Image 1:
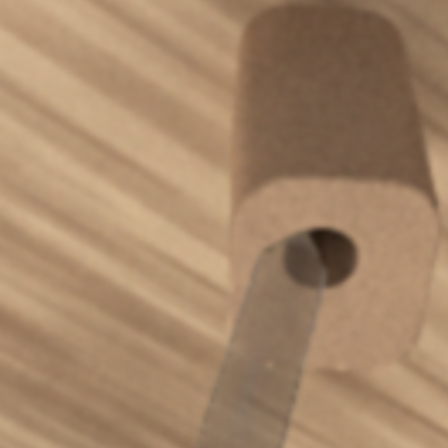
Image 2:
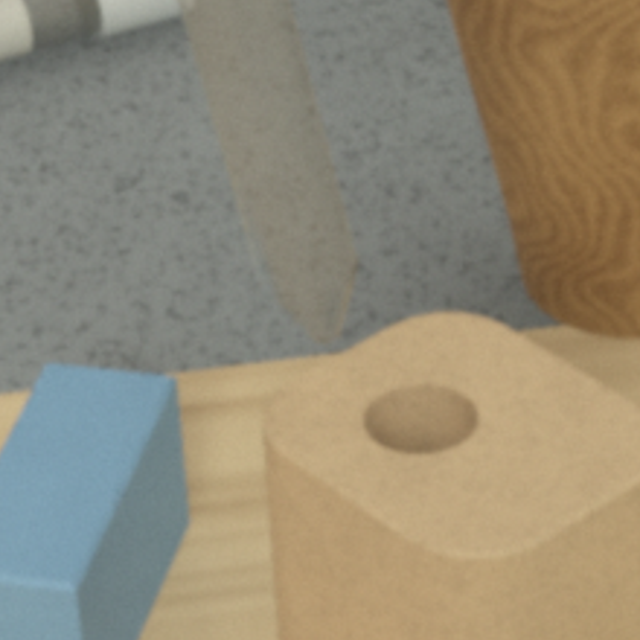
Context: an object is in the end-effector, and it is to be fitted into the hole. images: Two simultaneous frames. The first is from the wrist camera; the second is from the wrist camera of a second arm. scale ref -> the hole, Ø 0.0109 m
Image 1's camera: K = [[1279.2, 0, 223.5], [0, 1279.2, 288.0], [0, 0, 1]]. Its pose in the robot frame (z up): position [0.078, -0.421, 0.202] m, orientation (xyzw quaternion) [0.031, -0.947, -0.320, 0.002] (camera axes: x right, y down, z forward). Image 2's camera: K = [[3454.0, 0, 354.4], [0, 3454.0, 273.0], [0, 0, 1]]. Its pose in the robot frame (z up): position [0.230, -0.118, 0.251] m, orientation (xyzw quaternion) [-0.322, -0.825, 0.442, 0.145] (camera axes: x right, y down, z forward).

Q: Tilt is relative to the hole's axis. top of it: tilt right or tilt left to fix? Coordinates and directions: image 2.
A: right
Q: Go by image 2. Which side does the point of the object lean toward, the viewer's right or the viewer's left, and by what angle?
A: The viewer's right, 9°
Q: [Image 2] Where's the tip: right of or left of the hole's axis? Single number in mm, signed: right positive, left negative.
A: -8.4
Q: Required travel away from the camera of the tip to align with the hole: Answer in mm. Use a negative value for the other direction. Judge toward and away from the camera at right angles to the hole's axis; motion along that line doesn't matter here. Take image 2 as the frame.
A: -4.1
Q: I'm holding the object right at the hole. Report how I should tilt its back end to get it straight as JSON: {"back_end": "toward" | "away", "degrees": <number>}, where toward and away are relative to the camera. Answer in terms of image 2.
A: {"back_end": "away", "degrees": 7}
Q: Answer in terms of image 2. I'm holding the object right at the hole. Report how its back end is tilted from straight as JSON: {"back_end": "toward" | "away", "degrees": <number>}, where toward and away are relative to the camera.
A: {"back_end": "toward", "degrees": 7}
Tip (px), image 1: [300, 237]
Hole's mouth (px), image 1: [320, 259]
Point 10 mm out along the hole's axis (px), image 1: [323, 302]
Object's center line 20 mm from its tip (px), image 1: [274, 327]
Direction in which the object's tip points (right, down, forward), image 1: [0.21, -0.58, 0.79]
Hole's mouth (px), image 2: [420, 418]
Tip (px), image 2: [327, 335]
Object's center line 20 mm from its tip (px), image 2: [282, 176]
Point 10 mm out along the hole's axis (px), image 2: [417, 332]
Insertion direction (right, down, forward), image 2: [0.04, 0.82, 0.57]
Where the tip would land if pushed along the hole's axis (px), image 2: [330, 397]
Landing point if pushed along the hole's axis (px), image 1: [299, 207]
